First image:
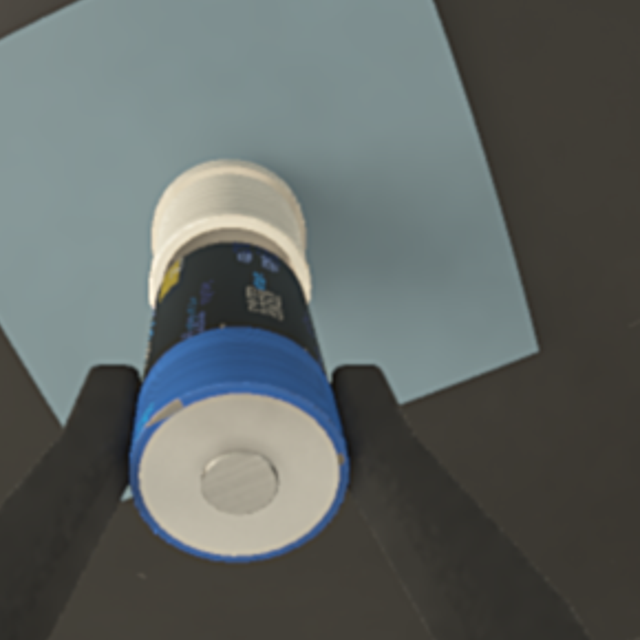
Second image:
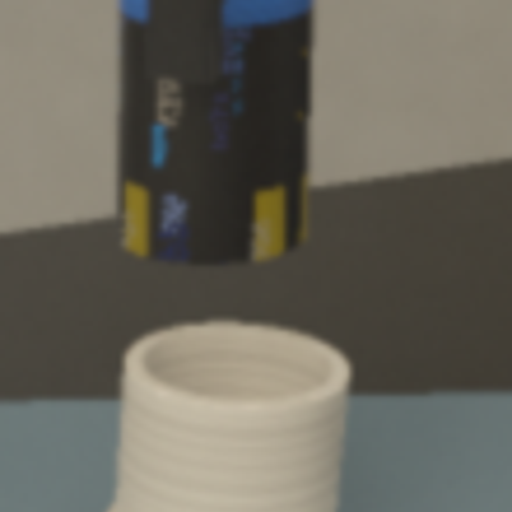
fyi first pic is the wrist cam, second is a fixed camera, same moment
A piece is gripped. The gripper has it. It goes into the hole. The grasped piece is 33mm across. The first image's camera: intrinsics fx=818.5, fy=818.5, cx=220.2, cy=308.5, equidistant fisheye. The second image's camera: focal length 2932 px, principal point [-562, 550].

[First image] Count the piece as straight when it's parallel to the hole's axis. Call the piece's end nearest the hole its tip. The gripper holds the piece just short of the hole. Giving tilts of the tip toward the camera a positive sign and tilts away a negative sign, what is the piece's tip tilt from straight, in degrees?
-3.1°

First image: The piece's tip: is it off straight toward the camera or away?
Away, by 3.1°.

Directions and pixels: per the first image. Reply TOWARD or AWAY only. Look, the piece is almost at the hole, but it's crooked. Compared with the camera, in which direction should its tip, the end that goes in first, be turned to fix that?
TOWARD

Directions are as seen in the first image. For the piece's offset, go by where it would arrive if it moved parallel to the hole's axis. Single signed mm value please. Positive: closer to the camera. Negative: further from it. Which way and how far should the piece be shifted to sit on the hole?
-6.3
